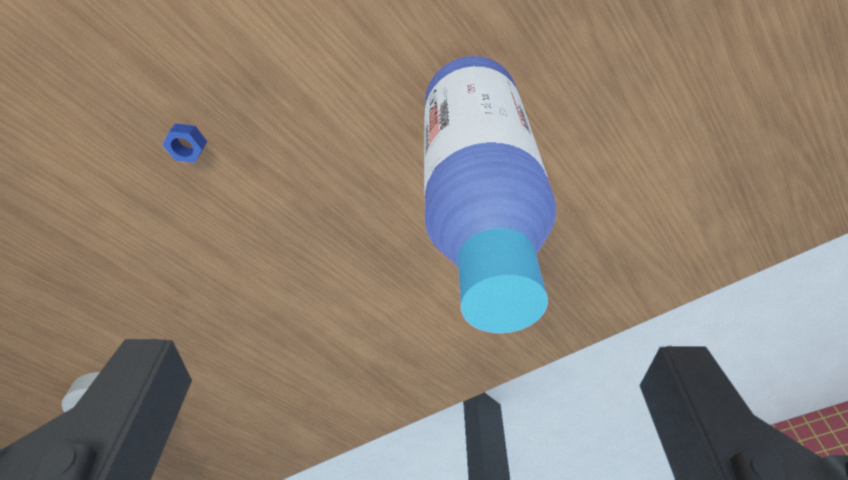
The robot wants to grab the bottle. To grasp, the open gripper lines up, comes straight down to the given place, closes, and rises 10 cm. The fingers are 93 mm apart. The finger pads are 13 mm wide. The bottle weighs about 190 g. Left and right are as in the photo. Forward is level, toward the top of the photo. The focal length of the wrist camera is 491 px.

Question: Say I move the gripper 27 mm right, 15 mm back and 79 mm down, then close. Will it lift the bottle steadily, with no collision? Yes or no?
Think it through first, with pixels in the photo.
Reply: Open fingertips: [362, 193] and [633, 198]
Their height above the table: 122 mm
Way in: clear.
The fingers overlap it by 2 mm from their tips.
They meet a corner or a slope.
That's too steep for friction to hold.
Answer: No

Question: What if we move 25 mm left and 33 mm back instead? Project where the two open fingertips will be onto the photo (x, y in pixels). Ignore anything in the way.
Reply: [123, 442] and [505, 446]

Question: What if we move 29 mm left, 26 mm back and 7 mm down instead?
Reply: [111, 399] and [491, 403]

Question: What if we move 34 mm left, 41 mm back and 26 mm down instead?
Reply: [147, 370] and [463, 374]

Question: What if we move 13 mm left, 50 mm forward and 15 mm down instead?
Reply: [33, 84] and [629, 95]

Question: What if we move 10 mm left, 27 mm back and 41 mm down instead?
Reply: [228, 300] and [539, 304]

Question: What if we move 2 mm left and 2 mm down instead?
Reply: [176, 354] and [636, 359]

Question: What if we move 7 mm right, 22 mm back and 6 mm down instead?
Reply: [251, 395] and [639, 399]
